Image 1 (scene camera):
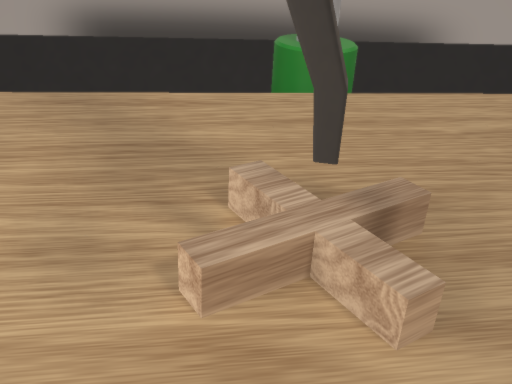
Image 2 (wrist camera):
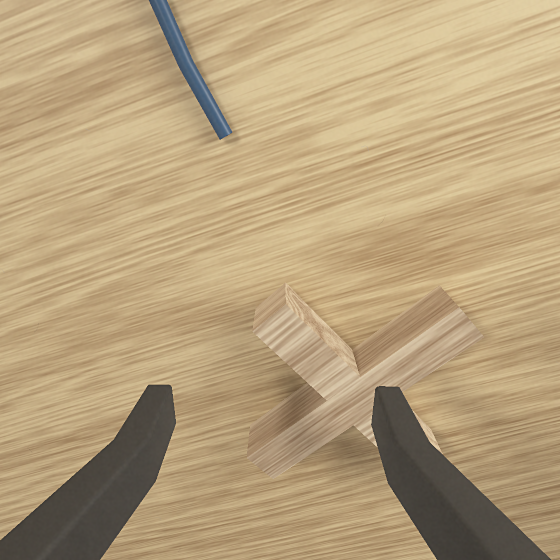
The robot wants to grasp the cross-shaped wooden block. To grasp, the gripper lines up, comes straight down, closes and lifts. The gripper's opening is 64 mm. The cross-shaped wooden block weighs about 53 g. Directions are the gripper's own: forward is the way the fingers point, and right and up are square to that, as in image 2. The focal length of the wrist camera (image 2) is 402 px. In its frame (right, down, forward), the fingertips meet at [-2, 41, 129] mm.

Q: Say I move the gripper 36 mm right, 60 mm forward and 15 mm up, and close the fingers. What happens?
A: A finger hits the cross-shaped wooden block on the way in.

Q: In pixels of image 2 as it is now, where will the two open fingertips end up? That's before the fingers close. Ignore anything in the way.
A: [284, 287] and [428, 288]

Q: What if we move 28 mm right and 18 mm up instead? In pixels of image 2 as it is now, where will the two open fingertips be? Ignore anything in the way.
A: [260, 357] and [472, 358]

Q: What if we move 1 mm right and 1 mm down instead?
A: [176, 406] and [375, 408]

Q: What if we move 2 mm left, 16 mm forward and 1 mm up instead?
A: [179, 372] and [357, 374]
